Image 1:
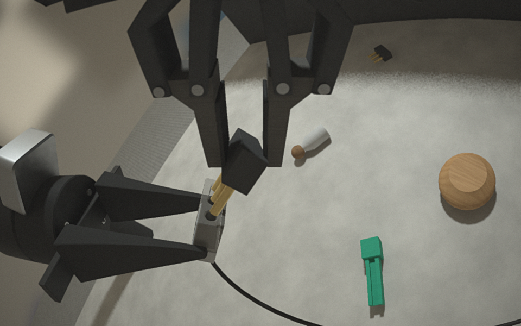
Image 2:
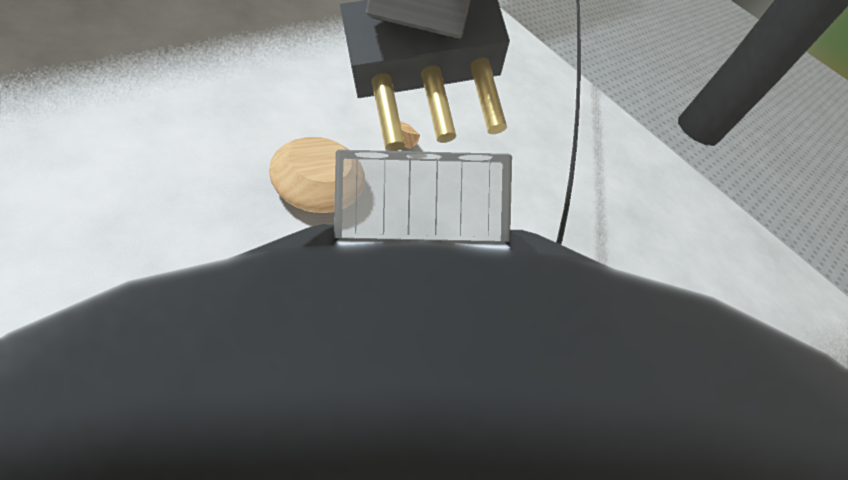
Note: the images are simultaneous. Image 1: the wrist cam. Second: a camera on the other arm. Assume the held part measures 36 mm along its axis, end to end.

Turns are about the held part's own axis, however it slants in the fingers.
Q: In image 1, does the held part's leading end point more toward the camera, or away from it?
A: Away

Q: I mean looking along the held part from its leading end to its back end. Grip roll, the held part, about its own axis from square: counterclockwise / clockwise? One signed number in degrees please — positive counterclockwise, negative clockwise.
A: -9
